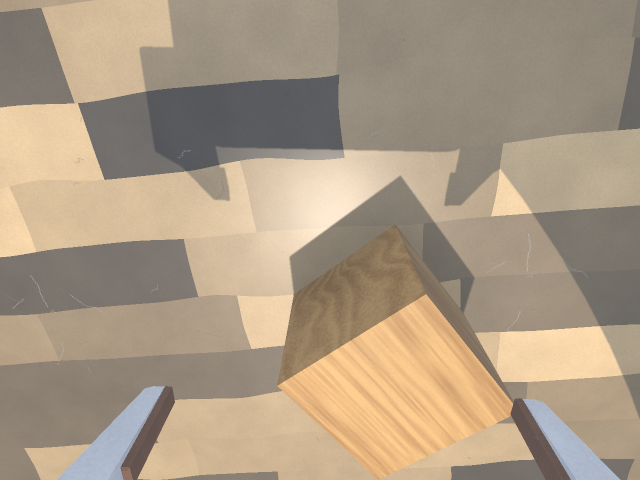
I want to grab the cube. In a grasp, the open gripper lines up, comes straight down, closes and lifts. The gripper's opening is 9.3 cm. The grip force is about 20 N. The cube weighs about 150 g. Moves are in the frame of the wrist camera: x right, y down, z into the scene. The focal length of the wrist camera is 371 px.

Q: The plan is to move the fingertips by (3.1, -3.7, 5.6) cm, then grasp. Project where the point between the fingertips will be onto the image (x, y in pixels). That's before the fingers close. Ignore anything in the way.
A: (405, 255)

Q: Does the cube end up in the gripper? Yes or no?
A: No

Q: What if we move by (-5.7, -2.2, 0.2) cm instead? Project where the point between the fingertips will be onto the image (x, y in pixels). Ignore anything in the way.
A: (137, 319)

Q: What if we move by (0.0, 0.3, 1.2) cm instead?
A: (337, 391)

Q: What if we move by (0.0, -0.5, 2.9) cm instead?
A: (336, 349)

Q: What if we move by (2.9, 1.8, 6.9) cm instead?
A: (395, 375)

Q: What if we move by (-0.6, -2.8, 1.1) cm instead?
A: (321, 291)

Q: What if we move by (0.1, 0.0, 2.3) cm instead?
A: (340, 370)

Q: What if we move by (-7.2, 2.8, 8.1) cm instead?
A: (186, 384)
